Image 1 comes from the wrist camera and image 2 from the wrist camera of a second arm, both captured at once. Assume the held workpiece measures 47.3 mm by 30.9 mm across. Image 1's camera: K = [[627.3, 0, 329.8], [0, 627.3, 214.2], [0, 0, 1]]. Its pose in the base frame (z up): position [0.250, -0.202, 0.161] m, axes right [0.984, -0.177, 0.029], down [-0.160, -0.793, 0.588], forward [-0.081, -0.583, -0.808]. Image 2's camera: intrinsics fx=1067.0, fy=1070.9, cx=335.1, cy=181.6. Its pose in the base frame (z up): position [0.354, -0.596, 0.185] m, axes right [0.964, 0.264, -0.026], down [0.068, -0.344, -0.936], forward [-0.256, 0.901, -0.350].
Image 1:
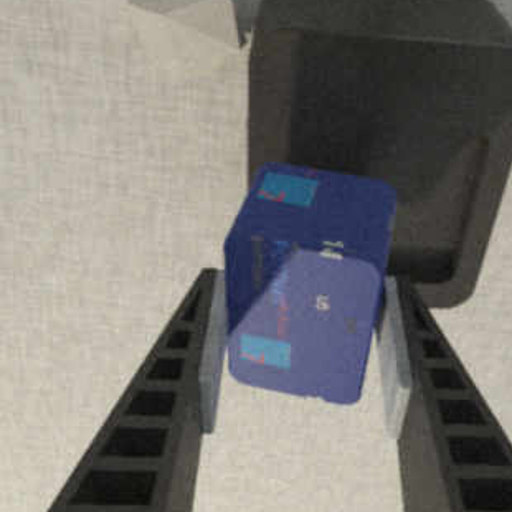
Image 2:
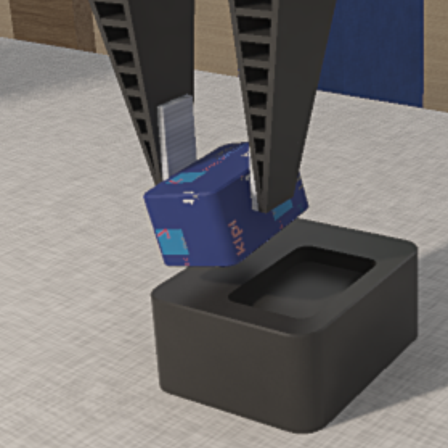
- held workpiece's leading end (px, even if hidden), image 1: (320,250)
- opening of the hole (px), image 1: (410,211)
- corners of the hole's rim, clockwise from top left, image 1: (358,121), (494,129), (452,284), (338,279)
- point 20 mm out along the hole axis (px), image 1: (421,262)
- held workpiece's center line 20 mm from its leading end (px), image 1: (302,313)
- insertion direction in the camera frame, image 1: [-0.03, -0.59, 0.81]
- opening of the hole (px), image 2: (304,279)
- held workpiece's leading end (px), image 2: (239,235)
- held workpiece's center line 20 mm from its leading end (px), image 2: (222,179)
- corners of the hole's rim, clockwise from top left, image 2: (221,298), (302,243), (381,261), (306,320)
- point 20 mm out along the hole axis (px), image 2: (302,222)
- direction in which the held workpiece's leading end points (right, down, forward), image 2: [0.24, 0.92, 0.30]
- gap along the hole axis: 12.5 mm
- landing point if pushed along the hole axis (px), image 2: (241,270)
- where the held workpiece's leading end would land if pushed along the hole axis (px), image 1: (319,219)
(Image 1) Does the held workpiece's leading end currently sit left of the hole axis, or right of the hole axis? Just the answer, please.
left
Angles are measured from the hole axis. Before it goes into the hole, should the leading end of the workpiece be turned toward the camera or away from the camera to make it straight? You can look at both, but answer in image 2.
away
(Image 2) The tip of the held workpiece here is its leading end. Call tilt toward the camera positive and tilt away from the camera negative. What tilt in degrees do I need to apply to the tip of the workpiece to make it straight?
-3°
